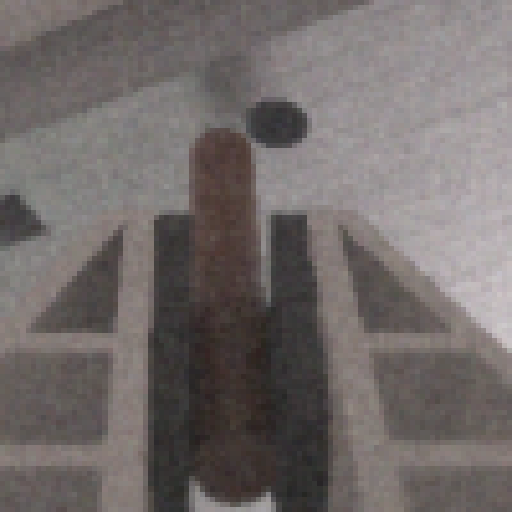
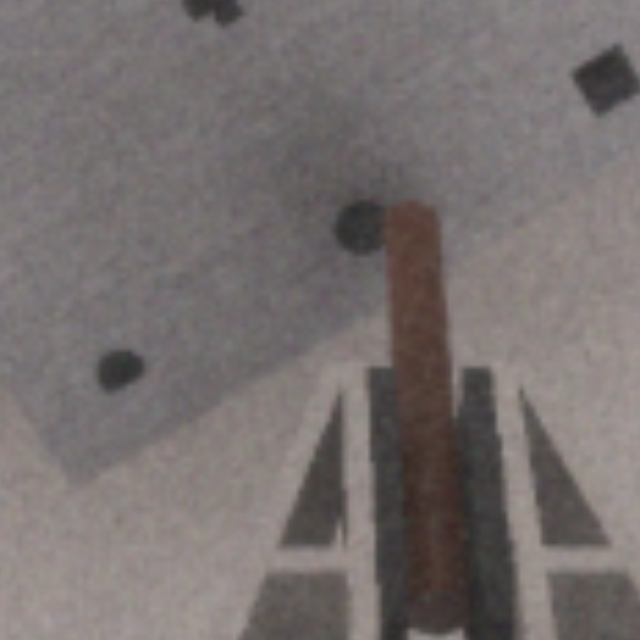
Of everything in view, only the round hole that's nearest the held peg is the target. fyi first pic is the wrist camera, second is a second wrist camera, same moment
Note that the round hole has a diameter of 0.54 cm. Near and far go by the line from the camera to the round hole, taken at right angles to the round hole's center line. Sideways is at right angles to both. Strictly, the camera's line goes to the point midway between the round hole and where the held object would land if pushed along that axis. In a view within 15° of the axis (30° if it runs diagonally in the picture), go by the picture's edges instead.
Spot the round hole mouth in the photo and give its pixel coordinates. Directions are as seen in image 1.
(276, 124)
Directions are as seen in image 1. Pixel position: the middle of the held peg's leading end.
(221, 157)
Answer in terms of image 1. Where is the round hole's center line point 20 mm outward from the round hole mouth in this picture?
(256, 309)
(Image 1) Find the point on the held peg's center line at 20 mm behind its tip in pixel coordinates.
(227, 275)
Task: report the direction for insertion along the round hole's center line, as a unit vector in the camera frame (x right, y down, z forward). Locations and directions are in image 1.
[0.10, -0.68, 0.73]
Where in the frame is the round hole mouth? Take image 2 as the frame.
(362, 228)
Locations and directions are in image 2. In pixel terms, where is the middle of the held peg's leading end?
(411, 223)
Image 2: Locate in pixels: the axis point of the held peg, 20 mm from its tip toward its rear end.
(422, 380)
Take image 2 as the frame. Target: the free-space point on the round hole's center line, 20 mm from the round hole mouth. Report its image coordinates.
(395, 315)
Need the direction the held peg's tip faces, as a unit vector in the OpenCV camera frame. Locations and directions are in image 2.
[0.00, -0.58, 0.82]
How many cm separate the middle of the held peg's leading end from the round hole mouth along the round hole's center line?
0.29 cm
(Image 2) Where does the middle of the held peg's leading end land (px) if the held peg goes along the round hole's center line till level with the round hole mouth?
(406, 212)
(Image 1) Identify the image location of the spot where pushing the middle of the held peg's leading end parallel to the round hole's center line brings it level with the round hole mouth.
(224, 133)
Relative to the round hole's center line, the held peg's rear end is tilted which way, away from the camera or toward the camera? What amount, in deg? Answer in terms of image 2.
Away, 16°
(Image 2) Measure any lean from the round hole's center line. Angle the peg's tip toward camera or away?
away
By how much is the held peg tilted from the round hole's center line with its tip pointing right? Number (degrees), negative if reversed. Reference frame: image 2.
12
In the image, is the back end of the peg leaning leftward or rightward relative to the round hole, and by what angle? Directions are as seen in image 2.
Leftward, 12°
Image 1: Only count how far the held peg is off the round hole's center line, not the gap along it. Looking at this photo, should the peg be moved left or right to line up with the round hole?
It should be moved right.
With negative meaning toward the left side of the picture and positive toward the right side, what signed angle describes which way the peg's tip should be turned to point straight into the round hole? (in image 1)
+5°
